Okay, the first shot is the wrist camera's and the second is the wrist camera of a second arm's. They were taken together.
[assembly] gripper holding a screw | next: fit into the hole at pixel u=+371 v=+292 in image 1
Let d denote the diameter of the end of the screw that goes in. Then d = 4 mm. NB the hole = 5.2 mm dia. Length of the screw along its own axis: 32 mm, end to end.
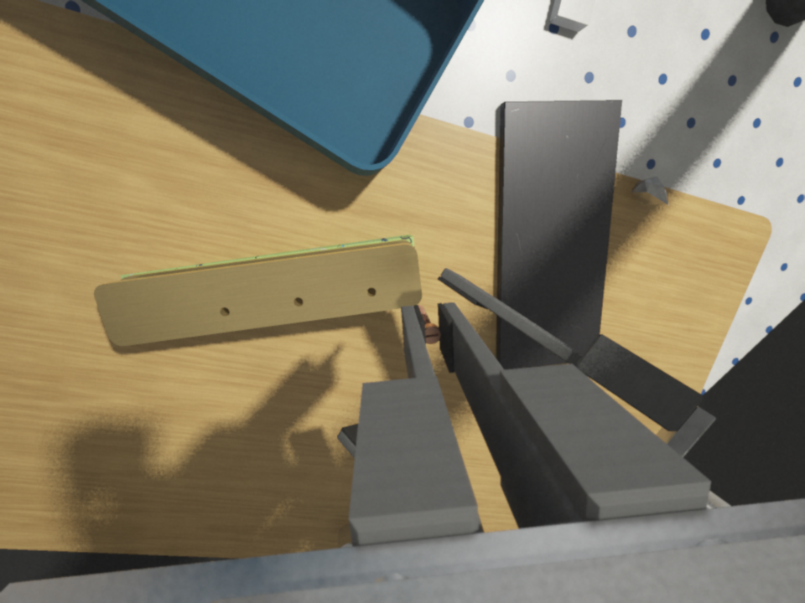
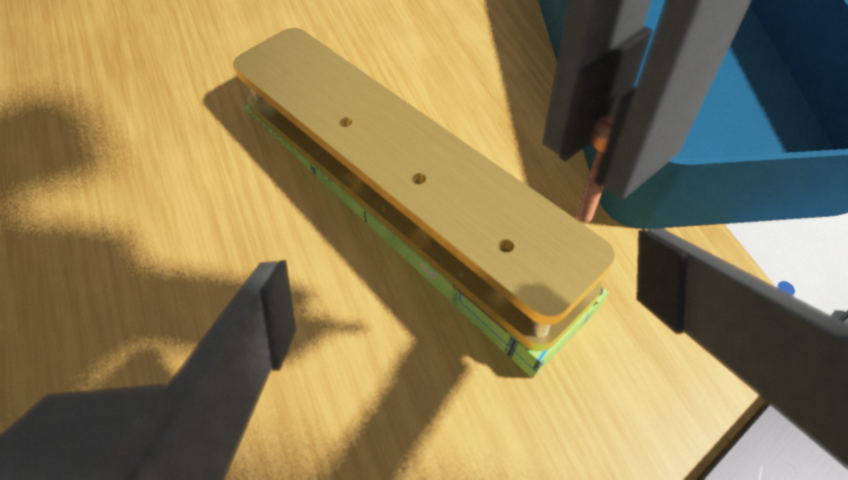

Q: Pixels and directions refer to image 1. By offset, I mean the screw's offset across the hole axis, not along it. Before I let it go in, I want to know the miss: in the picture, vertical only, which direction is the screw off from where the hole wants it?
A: Up
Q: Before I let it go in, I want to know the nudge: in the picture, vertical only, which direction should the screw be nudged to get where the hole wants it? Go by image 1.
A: Down
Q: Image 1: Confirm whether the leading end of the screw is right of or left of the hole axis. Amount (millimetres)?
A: 23.0 mm right
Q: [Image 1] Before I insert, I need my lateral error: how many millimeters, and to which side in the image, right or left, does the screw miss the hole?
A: 23.0 mm, right
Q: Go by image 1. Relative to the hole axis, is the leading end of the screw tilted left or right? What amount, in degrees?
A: 2 degrees left
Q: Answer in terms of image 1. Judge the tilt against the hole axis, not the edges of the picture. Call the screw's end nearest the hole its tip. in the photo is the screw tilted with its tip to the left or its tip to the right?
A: left
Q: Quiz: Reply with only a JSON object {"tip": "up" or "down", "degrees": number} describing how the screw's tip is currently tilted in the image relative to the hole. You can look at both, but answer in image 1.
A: {"tip": "up", "degrees": 2}
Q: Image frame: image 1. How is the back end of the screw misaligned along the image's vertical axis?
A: Tilted down
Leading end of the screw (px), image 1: (419,308)
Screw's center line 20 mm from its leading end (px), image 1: (426,324)
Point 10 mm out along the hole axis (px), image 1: (371,296)
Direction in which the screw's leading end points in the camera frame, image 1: [-0.10, -0.30, 0.95]
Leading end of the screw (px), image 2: (584,216)
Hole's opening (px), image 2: (506,245)
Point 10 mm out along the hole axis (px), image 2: (508,227)
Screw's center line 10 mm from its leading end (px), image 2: (592,192)
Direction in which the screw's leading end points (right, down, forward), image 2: [0.05, 0.52, 0.85]
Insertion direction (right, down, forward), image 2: [0.04, 0.57, 0.82]
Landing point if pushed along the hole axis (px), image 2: (560,292)
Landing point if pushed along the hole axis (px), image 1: (412,289)
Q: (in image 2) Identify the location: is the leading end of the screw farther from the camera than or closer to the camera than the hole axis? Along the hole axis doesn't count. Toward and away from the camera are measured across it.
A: Closer
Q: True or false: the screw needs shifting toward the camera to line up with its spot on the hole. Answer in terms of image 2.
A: False
